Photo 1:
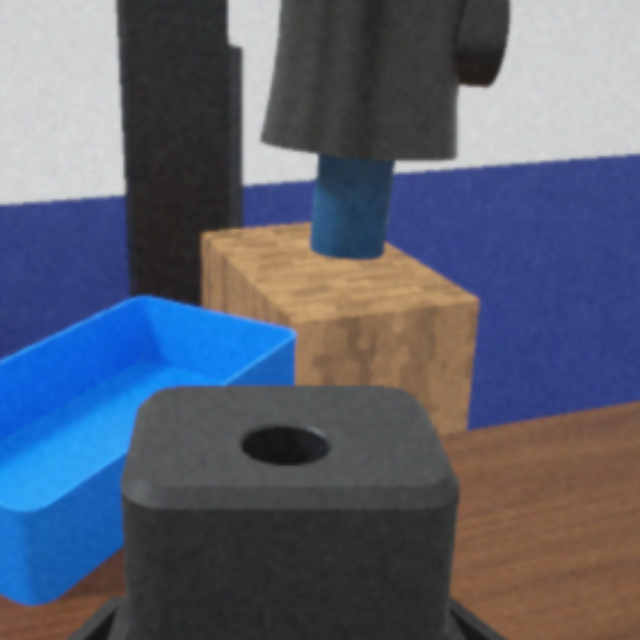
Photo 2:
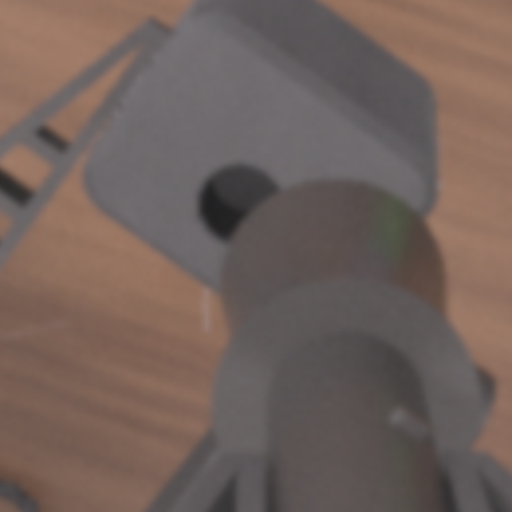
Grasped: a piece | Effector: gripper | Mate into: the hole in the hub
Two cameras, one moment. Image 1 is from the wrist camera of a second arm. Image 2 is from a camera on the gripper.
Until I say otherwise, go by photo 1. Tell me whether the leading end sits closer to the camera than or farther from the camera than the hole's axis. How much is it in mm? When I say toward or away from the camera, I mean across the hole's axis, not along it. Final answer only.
farther, 11.2 mm
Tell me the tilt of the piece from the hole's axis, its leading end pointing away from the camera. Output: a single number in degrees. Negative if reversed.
-3.8
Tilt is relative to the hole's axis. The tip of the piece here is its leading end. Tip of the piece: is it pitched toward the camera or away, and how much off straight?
Toward, 3.8°
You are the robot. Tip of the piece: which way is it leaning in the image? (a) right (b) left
b
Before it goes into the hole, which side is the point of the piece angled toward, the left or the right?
It's angled toward the left.
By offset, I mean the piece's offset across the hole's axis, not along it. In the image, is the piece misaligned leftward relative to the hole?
No
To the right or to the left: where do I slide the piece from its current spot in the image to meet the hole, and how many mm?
To the left, 6.8 mm
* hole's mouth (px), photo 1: (285, 443)
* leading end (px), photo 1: (346, 252)
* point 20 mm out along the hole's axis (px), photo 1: (289, 290)
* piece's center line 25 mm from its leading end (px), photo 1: (368, 47)
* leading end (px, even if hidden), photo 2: (328, 242)
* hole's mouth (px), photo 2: (240, 207)
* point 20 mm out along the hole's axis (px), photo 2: (222, 266)
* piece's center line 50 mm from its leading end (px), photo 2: (351, 456)
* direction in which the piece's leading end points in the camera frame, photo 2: [-0.01, -0.19, 0.98]
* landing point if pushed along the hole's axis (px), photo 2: (337, 180)
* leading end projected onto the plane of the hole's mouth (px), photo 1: (339, 407)
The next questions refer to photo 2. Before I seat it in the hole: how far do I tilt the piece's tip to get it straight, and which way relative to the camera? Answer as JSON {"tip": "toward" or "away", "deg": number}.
{"tip": "toward", "deg": 1.6}
